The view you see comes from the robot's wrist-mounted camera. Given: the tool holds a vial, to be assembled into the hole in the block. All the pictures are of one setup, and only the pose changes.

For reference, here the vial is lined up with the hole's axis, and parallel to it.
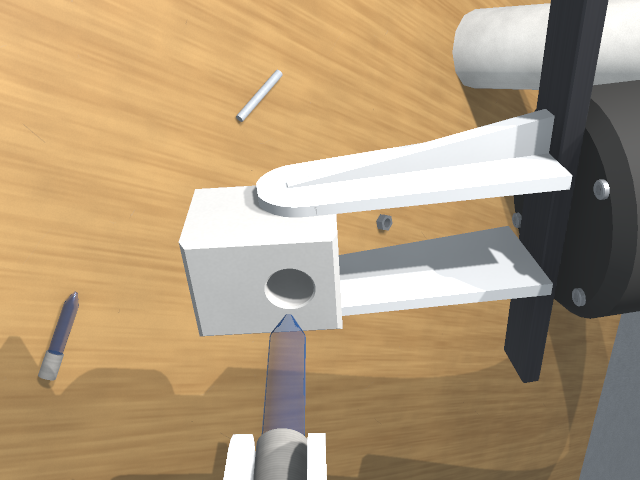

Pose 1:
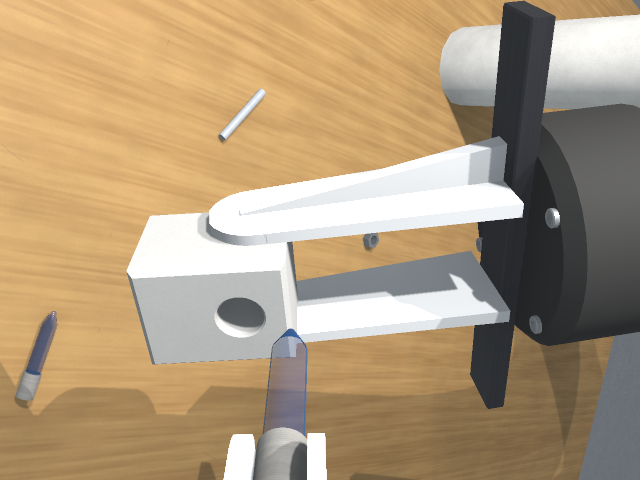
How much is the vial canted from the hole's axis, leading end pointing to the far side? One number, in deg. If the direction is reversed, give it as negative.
5
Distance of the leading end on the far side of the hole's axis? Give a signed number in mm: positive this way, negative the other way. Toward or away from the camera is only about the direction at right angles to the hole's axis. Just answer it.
-2
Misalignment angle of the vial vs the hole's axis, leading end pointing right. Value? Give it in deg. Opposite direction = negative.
1
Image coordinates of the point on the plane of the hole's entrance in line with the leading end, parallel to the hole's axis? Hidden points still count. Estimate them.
(291, 314)
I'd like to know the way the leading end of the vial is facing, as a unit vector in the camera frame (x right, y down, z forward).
[0.00, -0.46, 0.89]

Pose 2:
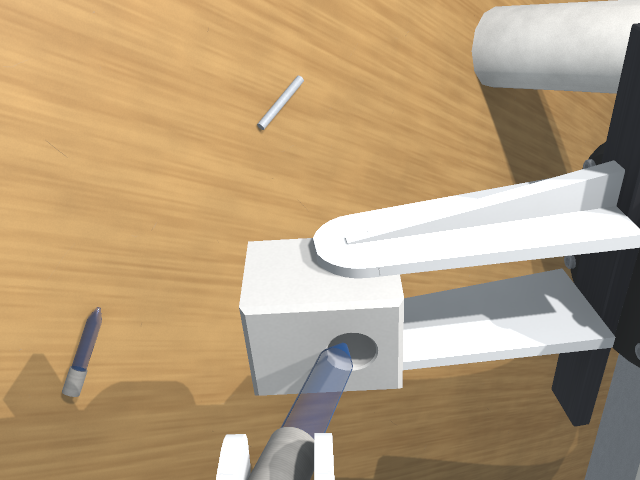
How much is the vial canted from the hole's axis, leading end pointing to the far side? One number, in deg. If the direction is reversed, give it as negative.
14
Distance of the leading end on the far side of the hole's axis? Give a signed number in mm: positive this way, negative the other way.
-3
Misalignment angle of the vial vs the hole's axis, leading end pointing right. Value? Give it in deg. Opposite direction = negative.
16
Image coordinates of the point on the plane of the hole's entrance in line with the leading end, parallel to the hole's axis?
(343, 344)
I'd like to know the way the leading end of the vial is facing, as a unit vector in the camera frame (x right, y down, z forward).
[0.28, -0.37, 0.88]

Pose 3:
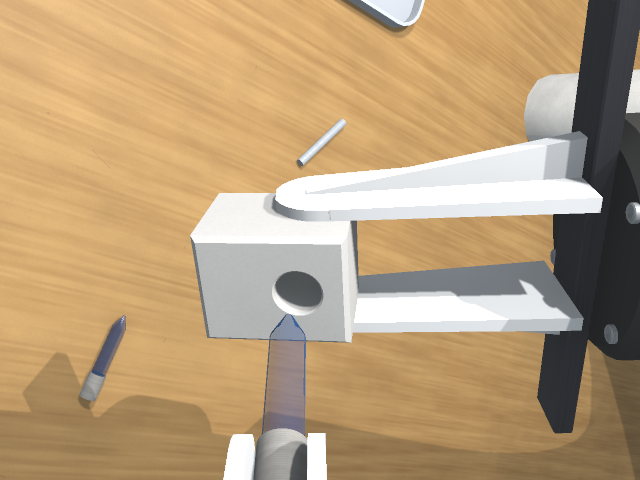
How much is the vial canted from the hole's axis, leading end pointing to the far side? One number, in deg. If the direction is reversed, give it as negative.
-4
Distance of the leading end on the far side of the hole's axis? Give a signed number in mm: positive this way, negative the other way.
2
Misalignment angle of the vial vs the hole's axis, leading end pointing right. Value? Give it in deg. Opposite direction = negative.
-9
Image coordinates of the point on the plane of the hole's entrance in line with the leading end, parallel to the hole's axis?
(294, 299)
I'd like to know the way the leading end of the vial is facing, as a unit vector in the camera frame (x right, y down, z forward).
[-0.01, -0.55, 0.83]

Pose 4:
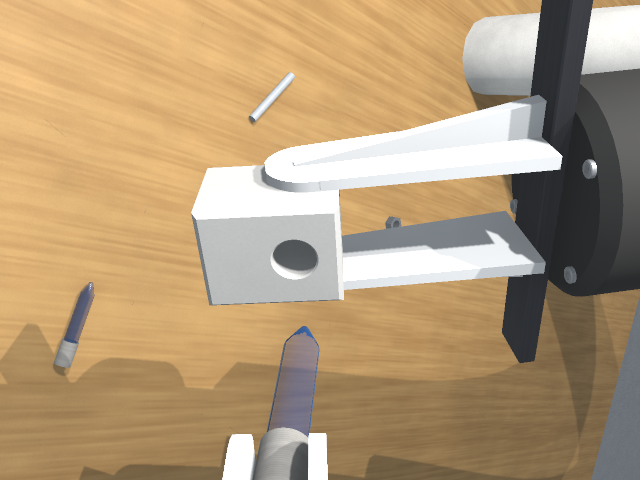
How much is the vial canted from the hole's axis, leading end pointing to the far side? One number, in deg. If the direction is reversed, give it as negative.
4
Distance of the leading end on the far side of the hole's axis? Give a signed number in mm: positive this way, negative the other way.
4
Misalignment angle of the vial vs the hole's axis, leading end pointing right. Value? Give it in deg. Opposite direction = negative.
4
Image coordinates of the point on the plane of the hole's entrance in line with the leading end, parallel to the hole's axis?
(307, 272)
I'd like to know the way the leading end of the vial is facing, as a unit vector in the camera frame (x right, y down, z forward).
[0.07, -0.47, 0.88]

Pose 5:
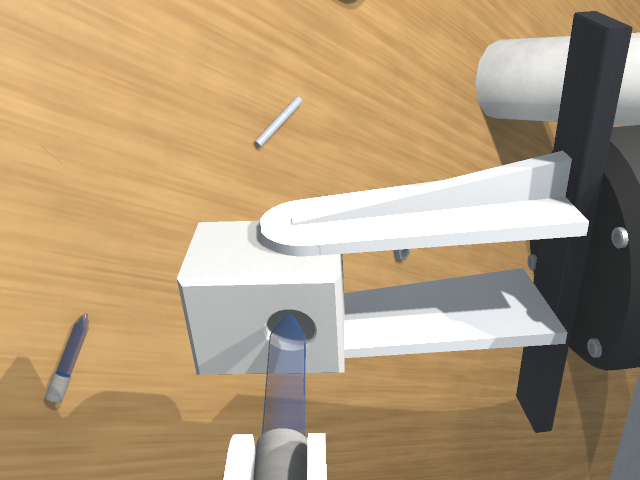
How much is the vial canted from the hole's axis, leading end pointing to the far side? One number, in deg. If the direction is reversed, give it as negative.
-2
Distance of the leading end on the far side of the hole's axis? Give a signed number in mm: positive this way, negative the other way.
-5
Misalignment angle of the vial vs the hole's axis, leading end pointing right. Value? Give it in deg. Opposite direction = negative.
-3
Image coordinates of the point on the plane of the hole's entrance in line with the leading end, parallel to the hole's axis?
(288, 315)
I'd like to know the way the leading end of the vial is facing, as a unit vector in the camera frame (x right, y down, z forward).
[-0.01, -0.55, 0.83]

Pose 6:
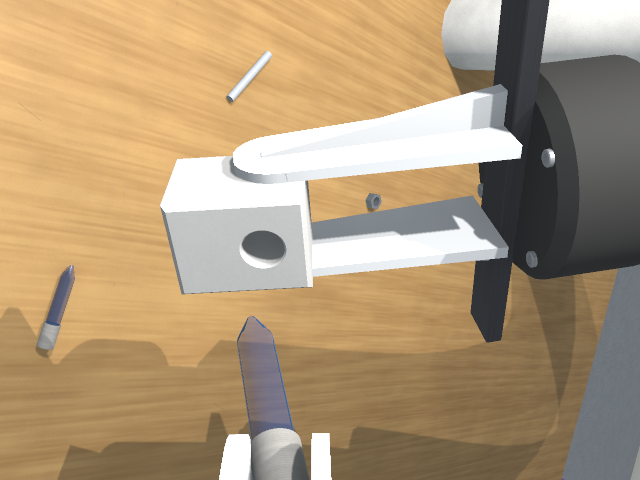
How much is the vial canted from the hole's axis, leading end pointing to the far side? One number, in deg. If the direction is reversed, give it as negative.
3
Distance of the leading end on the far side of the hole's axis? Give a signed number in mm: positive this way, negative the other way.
-1
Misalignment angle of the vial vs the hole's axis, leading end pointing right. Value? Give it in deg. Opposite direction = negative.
-11
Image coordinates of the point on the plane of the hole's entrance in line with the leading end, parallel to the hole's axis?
(259, 247)
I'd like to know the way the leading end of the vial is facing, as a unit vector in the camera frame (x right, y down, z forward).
[-0.21, -0.54, 0.81]

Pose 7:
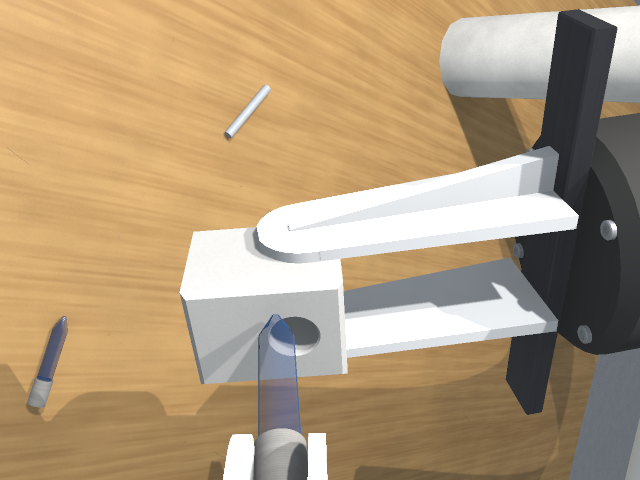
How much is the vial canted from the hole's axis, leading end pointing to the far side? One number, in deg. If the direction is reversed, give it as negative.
0
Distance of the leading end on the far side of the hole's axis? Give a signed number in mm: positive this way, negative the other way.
-7
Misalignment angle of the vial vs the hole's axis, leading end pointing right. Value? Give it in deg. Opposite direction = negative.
-2
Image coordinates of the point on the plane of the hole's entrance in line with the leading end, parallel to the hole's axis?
(275, 314)
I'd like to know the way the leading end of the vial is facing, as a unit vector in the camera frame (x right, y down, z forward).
[-0.08, -0.55, 0.83]
